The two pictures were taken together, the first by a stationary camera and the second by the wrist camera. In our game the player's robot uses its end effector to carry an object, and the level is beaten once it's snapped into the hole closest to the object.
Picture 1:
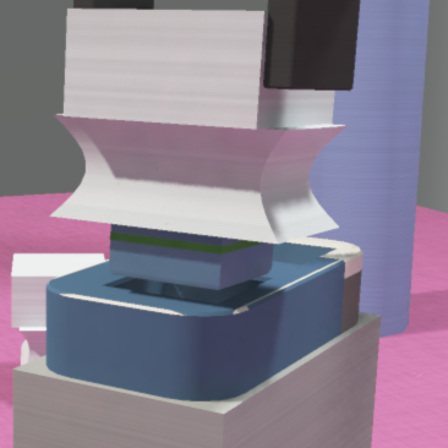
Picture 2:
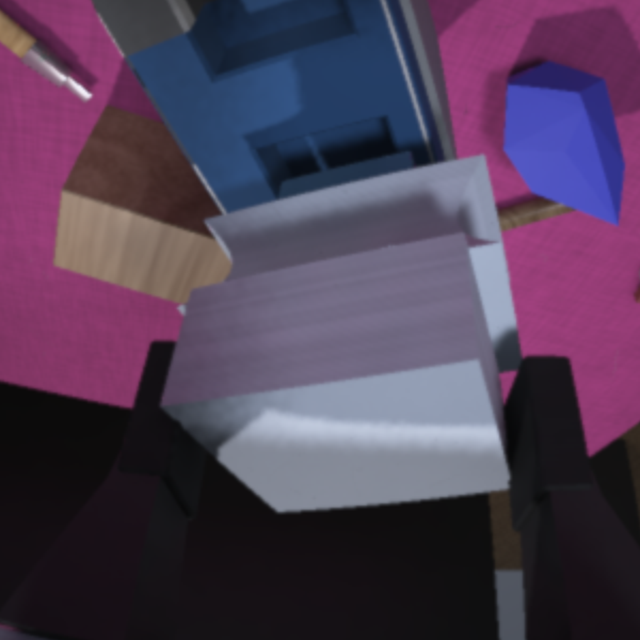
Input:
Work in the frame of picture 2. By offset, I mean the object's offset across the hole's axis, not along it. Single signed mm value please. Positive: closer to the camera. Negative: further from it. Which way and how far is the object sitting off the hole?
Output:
-4.3

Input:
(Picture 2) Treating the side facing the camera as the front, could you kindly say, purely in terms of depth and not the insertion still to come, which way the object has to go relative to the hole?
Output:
Toward the front

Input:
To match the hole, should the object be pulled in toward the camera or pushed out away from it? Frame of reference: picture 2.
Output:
Pulled in

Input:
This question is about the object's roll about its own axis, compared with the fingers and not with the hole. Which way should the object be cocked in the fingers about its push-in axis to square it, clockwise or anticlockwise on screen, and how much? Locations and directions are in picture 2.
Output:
clockwise, 19°

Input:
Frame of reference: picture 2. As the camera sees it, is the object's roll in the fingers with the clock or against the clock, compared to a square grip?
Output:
against the clock

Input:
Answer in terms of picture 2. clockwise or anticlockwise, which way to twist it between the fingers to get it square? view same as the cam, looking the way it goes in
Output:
clockwise

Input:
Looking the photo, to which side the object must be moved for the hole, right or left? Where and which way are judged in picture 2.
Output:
Left

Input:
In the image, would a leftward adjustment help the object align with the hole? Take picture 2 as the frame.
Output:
Yes

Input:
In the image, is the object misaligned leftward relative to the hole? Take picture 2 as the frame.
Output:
No

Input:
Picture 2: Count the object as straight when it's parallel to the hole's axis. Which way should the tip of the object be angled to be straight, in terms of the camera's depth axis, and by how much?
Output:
Toward the camera, 3°
